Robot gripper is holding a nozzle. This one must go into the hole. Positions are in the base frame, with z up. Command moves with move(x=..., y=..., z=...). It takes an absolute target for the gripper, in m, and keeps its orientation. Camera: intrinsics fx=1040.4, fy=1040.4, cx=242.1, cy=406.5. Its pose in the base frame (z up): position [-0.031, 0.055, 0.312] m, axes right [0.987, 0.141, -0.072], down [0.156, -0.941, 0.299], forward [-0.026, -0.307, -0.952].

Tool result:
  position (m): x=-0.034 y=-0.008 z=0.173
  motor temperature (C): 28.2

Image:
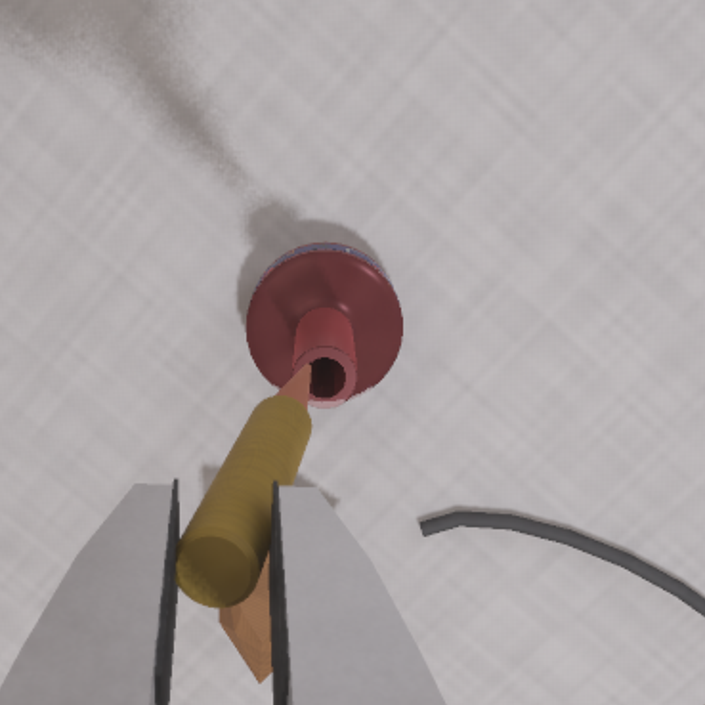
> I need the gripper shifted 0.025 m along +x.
move(x=-0.009, y=-0.008, z=0.173)
